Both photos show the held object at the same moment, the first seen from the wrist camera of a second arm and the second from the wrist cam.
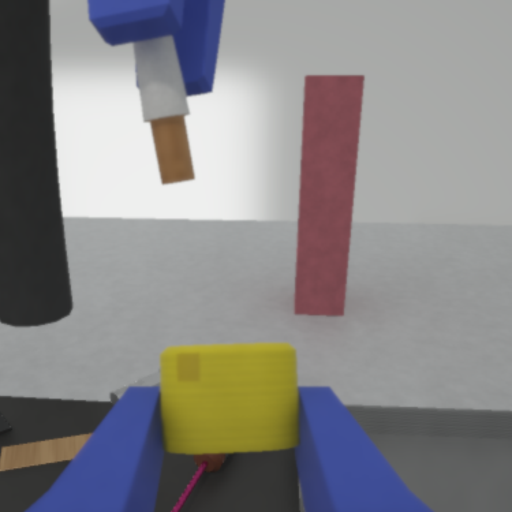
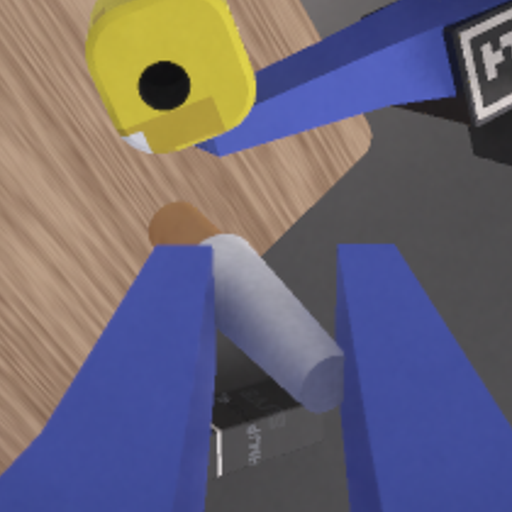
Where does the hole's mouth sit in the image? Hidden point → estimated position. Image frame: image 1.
[219, 346]
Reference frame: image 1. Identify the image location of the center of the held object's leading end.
[178, 182]
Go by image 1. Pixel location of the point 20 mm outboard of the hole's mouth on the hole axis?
[215, 230]
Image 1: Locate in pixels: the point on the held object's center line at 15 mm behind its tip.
[162, 91]
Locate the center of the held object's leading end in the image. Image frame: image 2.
[173, 226]
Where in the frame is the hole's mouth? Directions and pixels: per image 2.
[164, 86]
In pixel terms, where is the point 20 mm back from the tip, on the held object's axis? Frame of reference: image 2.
[262, 316]
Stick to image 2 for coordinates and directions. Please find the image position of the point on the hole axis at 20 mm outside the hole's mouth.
[169, 140]
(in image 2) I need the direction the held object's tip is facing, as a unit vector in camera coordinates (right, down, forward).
[-0.48, -0.33, 0.81]
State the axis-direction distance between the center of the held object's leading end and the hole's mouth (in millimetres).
29.2 mm
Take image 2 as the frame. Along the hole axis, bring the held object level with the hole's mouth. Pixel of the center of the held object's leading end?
[166, 131]
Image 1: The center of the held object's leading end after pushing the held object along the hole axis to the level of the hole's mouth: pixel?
[183, 347]
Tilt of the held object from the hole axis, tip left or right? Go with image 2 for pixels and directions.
Left
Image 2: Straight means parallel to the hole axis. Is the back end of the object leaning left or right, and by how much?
Right, 22°
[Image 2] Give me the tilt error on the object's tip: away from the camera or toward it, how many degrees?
Toward the camera, 3°
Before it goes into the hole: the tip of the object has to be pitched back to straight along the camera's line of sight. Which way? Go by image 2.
Away from the lens
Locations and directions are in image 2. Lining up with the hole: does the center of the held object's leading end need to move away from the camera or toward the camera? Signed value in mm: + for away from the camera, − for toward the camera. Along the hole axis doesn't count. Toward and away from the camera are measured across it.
-6.5
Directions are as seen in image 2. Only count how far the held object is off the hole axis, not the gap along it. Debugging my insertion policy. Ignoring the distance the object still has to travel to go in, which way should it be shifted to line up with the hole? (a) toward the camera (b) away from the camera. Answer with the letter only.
a
